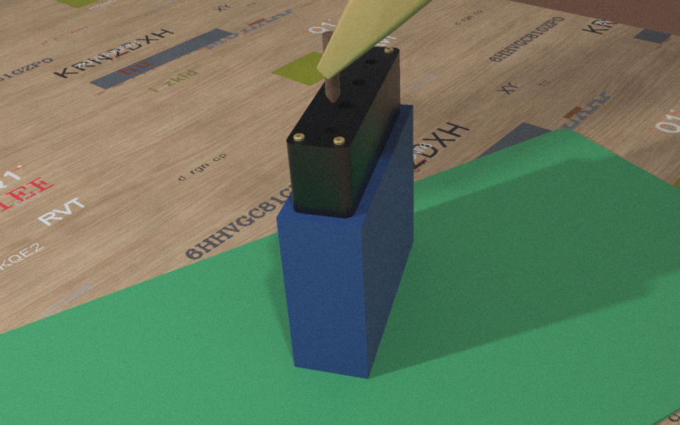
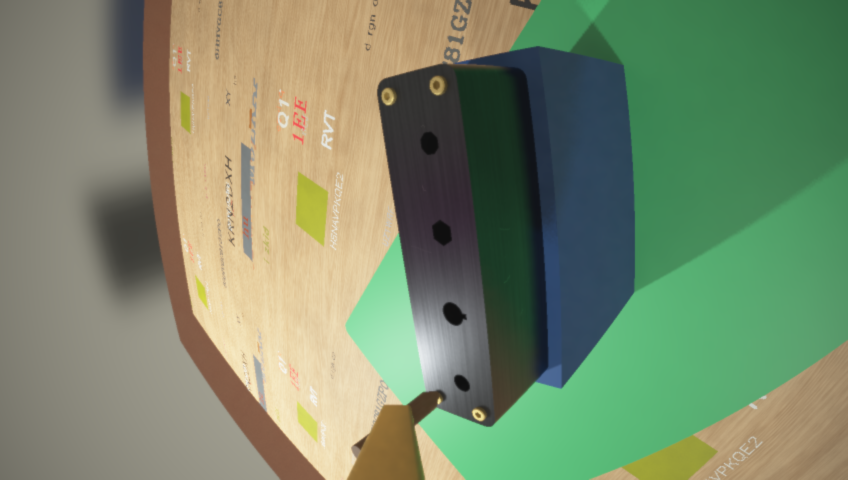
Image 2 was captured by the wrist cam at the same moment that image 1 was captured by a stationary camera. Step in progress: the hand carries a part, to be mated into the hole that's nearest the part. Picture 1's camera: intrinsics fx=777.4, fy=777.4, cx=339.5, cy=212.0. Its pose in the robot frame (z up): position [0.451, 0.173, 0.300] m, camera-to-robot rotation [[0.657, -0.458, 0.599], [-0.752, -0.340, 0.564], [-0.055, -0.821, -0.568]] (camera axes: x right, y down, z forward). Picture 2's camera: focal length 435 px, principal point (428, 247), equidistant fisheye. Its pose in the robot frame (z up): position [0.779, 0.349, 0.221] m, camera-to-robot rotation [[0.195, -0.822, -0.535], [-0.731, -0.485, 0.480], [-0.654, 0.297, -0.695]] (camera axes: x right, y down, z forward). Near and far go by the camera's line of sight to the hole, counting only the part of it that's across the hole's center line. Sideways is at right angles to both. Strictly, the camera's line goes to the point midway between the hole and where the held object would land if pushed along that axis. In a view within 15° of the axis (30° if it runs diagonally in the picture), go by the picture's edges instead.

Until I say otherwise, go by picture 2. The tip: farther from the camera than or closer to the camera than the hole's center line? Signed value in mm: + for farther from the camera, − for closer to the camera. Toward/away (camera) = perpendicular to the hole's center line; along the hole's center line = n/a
-3.1

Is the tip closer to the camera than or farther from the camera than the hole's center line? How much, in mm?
3.1 mm closer

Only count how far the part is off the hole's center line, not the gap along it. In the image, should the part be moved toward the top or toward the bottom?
Bottom

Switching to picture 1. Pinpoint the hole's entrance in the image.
(331, 130)

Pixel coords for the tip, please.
(333, 101)

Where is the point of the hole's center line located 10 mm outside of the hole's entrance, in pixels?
(330, 110)

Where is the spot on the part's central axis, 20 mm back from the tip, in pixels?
(330, 59)

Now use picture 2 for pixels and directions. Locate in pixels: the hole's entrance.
(461, 383)

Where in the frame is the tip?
(437, 393)

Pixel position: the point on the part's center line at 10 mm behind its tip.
(414, 411)

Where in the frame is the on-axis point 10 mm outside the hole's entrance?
(441, 399)

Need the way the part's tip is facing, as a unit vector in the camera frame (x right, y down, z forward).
[0.64, -0.31, 0.70]

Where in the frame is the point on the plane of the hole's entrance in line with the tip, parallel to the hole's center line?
(462, 373)

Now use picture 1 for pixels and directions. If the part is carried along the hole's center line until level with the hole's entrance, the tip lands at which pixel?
(334, 126)

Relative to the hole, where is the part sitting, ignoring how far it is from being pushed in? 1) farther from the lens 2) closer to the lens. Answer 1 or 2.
1

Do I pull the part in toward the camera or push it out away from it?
Pull it in toward the camera, 3.5 mm.
